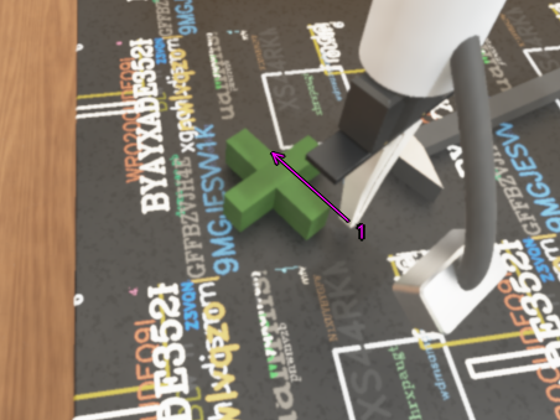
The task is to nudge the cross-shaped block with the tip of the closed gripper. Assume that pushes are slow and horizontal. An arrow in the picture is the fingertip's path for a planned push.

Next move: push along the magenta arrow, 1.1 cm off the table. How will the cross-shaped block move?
It slides, and turns counterclockwise by about 40° (seen from above).
